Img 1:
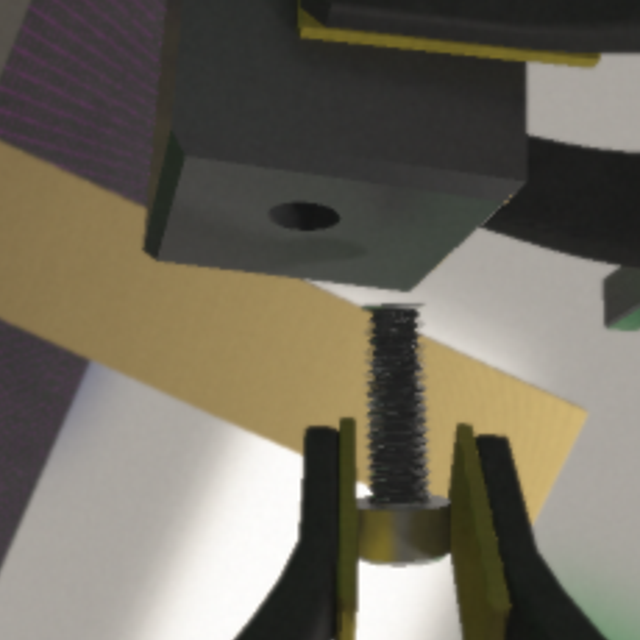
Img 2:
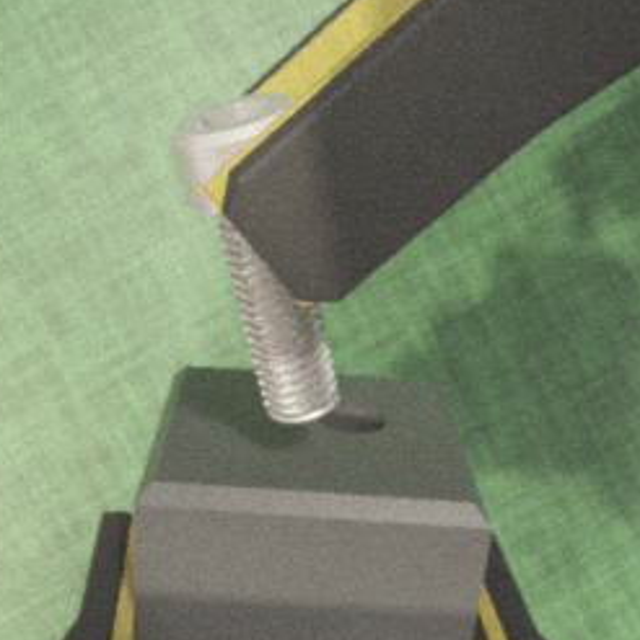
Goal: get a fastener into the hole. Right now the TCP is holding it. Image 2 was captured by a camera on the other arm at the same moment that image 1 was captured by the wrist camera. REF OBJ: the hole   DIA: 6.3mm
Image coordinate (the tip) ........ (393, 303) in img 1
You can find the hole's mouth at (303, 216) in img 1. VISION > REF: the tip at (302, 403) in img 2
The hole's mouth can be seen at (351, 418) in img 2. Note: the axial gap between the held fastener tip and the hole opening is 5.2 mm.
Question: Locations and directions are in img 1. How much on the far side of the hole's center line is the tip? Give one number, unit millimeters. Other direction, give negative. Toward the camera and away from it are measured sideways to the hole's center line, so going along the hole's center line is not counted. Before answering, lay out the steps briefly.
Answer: Img 1: tip at (393, 303), hole at (303, 216)
Img 2: tip at (302, 403), hole at (351, 418)
Let g be the gap along the axis, d the offset away from img 1's camera, and s the offset to the right in img 1
s ≈ 8.3 mm
In img 1 it looks 7.4 mm out along the axis: 0.92 g + 0.38 d - 0.02 s = 7.4
In img 2 it looks -3.9 mm across the axis (right is positive): -0.94 d + 0.33 s = -3.9
Solving: g = 5.3 mm, d = 7.1 mm
So: 7.1
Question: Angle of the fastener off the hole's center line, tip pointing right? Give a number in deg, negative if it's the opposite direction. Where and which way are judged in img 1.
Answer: -4
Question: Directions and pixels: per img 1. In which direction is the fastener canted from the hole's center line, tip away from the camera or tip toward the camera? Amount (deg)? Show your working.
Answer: If it were straight, the fastener would be seen about 72° from end-on
It's seen about 90° from end-on
Its rear end leans 90 - 72 = 18° away from the camera, so its tip points toward the camera
So: Toward, 18 deg
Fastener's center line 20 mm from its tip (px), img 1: (399, 521)
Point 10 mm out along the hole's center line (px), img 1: (297, 328)
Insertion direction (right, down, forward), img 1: [0.05, -0.97, 0.25]
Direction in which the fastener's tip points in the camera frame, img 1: [-0.03, -1.00, -0.05]
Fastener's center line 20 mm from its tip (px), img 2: (243, 159)
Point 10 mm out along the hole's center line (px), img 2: (362, 312)
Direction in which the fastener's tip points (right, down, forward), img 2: [0.25, 0.81, 0.53]
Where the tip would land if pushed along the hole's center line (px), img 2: (298, 462)
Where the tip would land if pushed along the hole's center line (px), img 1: (395, 249)
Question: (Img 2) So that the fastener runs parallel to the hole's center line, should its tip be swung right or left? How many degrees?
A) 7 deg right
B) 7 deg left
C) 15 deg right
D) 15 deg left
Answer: D
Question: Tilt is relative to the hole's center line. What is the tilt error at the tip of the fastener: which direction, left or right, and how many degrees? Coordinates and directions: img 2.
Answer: Right, 15°
